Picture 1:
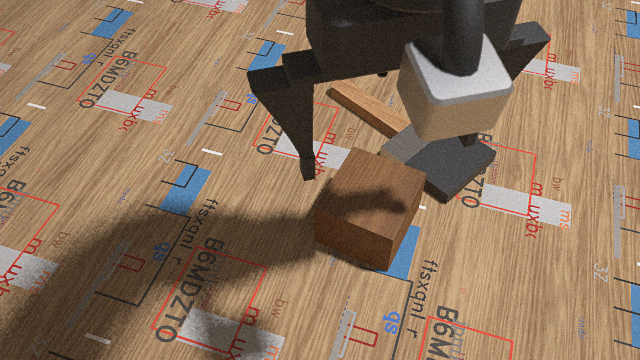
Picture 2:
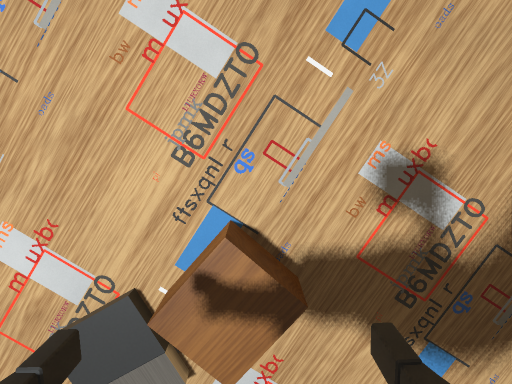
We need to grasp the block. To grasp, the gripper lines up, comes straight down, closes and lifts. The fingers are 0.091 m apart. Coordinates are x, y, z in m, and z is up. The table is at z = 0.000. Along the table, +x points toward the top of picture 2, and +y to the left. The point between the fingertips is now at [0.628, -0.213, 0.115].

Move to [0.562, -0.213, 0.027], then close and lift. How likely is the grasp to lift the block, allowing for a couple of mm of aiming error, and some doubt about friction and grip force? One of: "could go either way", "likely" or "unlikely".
unlikely
